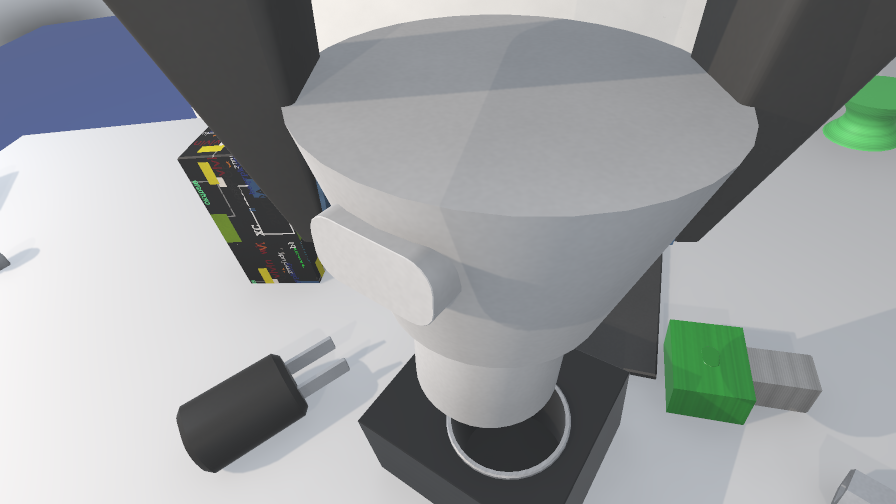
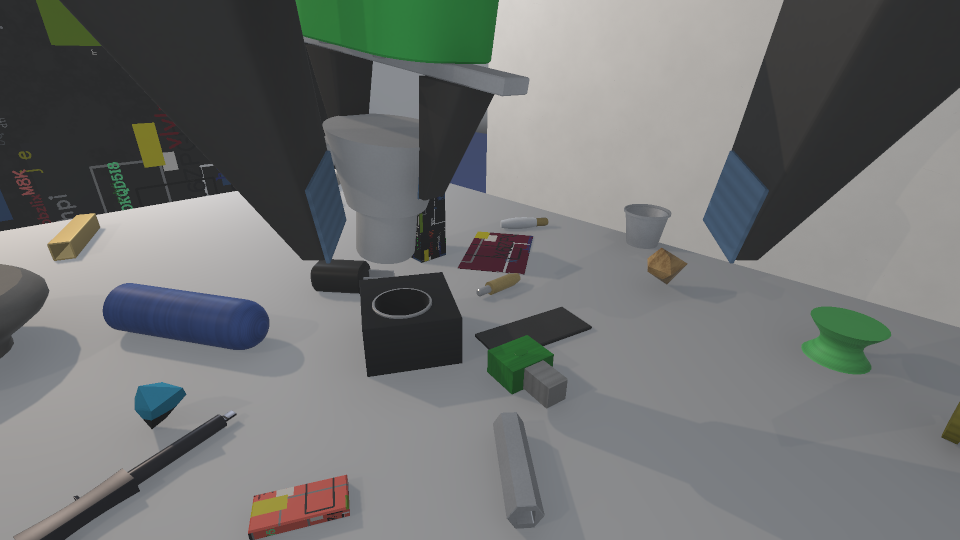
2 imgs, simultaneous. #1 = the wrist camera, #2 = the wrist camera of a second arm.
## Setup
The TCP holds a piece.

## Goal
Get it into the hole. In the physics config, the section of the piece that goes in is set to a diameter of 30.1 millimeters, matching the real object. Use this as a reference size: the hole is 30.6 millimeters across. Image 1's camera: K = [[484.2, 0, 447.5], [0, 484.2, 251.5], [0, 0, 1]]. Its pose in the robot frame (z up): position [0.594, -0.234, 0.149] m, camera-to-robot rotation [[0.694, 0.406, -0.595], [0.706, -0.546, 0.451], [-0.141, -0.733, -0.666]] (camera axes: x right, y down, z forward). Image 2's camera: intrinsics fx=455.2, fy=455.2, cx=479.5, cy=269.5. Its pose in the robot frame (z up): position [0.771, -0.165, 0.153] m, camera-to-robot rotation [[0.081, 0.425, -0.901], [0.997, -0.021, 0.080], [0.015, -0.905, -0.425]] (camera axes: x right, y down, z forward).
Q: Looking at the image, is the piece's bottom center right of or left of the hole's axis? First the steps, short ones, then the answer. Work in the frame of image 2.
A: Bottom at (385, 250), hole at (402, 301)
Gap along the axis ≈ 31.9 mm
Pushed straight in, it lands at (390, 303)
Its miss has a component of 12.3 px left
Scale that way ≈ 1.83 px/mm
Offset = 12.3 / 1.83 = 6.7 mm
So: Left
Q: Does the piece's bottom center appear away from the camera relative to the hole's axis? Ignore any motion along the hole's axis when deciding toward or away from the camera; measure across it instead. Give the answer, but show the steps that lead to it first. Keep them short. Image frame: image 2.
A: Image 2: bottom at (385, 250), hole at (402, 301)
Image 1: bottom at (486, 366), hole at (507, 414)
Let g be the gap along the axis, d the offset away from image 2's camera, and s the offset to the right in image 2
s ≈ -6.7 mm
In image 2 it looks 27.3 mm out along the axis: 0.88 g + 0.48 d + 0.01 s = 27.3
In image 1 it looks -3.3 mm across the axis (right is positive): -0.77 d + 0.64 s = -3.3
Solving: g = 31.8 mm, d = -1.3 mm
So: No
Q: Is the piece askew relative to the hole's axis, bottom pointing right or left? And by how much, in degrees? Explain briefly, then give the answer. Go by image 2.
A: Bottom at (385, 250)
50 mm back along its center line: (388, 156)
If it were straight, that would be at (378, 153)
The difference has a component of 10.4 px right
At about 2.16 px/mm, that's 10.4 / 2.16 = 4.8 mm
Its upper end leans asin(4.8 / 50) = 6° that way, so its bottom points left
So: Left, 6 degrees
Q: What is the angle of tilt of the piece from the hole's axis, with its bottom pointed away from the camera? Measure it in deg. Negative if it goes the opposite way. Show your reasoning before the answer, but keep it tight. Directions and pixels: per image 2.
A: If it were straight, the piece would be seen about 68° from end-on
It's seen about 62° from end-on
Its upper end leans 68 - 62 = 6° toward the camera, so its bottom points away from the camera
So: +6
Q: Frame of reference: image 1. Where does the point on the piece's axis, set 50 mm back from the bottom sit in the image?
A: (503, 166)
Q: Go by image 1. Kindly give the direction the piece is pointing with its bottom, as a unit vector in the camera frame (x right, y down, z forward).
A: [0.00, 0.75, 0.66]
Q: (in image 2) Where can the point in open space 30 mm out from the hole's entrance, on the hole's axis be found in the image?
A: (398, 252)
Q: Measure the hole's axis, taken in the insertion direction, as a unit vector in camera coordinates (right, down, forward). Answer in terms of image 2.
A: [-0.02, 0.90, 0.43]
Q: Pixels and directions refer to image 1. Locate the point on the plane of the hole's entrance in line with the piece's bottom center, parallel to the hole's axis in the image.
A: (496, 436)
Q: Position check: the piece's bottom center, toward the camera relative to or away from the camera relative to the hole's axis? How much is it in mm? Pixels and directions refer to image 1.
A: Toward, 5.9 mm
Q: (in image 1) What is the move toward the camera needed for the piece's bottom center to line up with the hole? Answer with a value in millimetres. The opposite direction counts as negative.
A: -5.9
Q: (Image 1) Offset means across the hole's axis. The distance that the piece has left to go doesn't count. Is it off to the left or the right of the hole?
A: left
